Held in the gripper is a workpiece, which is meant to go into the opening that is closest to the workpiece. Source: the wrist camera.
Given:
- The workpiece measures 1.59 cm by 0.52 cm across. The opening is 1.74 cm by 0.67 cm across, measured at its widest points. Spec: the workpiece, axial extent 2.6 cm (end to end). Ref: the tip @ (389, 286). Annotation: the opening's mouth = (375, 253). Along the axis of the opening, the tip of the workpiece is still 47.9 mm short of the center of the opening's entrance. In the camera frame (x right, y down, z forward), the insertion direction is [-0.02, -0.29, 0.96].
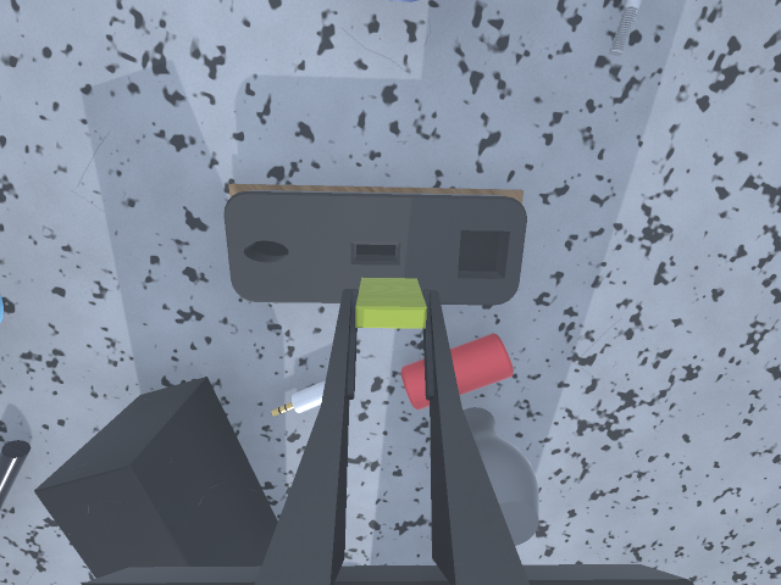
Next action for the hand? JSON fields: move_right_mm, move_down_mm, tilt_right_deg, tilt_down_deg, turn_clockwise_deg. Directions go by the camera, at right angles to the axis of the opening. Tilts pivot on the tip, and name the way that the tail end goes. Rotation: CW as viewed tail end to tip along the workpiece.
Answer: {"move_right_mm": -4.6, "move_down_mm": -0.2, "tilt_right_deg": 0, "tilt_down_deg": 0, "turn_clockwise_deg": 0}
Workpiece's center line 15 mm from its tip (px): (390, 302)
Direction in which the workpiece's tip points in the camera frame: [-0.02, -0.29, 0.96]
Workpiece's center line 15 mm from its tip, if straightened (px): (390, 302)
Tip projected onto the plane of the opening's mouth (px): (386, 253)
